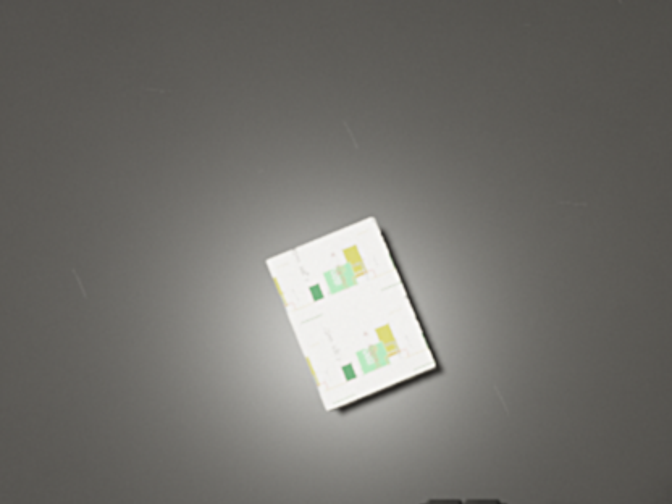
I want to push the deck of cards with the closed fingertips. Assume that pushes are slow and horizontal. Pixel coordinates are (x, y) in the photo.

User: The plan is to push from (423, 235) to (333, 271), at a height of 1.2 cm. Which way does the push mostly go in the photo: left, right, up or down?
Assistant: left

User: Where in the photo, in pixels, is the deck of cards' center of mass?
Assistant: (353, 315)

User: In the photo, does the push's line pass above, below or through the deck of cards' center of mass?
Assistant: Above it

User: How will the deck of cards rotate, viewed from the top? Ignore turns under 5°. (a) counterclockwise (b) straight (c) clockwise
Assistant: a
